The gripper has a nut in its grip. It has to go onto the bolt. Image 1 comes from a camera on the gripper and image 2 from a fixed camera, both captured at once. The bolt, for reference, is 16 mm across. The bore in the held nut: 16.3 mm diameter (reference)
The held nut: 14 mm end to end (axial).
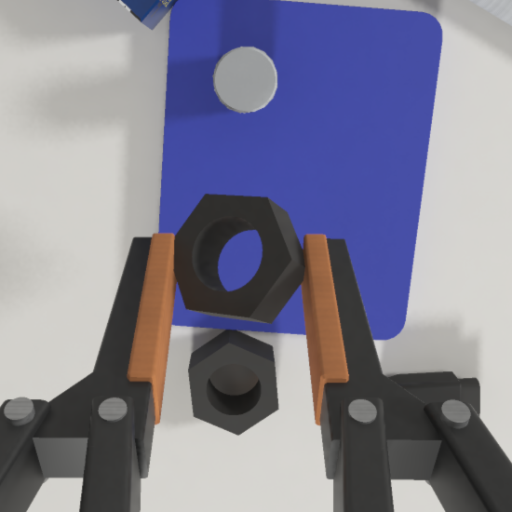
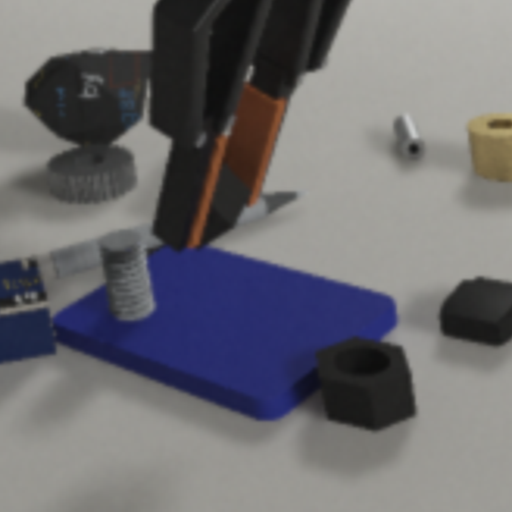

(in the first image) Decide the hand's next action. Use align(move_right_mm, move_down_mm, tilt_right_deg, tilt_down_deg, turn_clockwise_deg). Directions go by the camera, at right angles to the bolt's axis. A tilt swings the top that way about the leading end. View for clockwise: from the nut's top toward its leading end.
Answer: align(-1.1, -41.8, 23, 23, 0)
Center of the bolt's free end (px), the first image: (245, 79)
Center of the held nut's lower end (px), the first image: (250, 264)
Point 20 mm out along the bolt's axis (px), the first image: (245, 78)
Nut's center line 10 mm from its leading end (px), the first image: (233, 256)
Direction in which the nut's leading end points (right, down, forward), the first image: [0.38, 0.22, 0.90]
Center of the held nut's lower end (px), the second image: (217, 216)
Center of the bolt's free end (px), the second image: (120, 238)
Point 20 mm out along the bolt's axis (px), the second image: (111, 183)
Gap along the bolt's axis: 14.9 mm
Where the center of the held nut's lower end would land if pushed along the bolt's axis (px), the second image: (224, 260)
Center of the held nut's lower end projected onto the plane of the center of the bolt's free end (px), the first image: (249, 249)

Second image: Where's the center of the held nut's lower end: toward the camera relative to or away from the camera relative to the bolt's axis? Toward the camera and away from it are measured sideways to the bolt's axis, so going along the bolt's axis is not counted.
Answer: Toward

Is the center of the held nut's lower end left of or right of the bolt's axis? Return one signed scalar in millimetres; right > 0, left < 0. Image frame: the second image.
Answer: 33.2

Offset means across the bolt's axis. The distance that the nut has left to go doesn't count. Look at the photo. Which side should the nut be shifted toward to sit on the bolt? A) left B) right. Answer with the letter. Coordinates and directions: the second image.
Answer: A

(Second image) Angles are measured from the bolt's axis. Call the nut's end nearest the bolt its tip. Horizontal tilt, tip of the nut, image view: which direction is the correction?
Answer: Left

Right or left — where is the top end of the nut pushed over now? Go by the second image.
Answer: It is pushed over to the left.
